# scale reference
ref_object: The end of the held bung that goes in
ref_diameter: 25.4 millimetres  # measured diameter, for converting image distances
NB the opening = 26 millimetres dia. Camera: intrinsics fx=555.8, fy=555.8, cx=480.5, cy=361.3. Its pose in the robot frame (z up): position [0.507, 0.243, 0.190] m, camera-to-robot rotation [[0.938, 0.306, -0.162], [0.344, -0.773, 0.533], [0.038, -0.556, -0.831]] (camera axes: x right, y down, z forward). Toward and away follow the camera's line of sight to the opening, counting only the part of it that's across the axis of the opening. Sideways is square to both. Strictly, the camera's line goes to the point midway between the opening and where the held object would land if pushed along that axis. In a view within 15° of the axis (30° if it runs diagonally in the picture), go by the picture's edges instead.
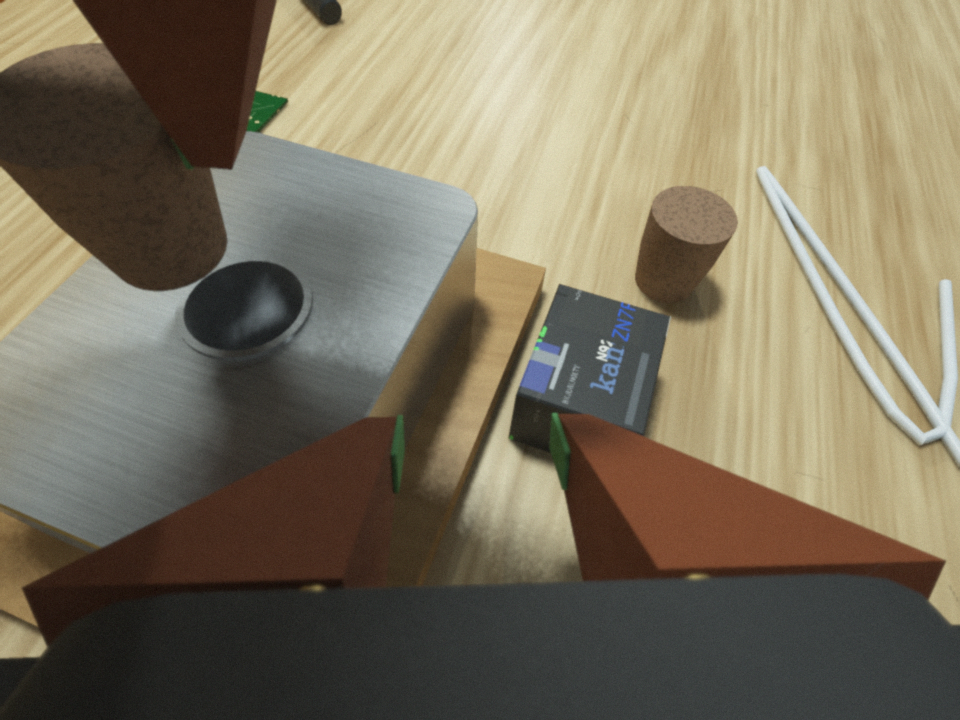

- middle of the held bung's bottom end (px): x=170, y=246
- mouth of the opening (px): x=244, y=303
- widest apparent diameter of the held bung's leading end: 118 px
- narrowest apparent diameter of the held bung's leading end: 82 px
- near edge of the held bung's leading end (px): x=190, y=284
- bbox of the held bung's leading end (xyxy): [111, 206, 227, 291]
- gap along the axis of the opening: 20 mm
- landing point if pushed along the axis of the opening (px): x=208, y=311
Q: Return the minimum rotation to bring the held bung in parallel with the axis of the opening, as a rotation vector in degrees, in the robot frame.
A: [-4, -4, 0]
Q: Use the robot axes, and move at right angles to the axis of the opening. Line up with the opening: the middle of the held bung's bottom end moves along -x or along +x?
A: +x
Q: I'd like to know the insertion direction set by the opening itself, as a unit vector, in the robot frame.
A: [0.00, 0.00, -1.00]
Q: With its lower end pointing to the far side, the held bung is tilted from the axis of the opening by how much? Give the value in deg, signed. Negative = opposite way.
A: 5.5
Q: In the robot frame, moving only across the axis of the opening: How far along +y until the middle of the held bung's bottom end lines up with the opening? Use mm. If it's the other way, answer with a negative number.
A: 5
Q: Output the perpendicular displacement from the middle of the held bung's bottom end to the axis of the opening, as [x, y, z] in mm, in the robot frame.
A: [5.9, 5.1, 0.0]
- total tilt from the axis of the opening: 5.6°
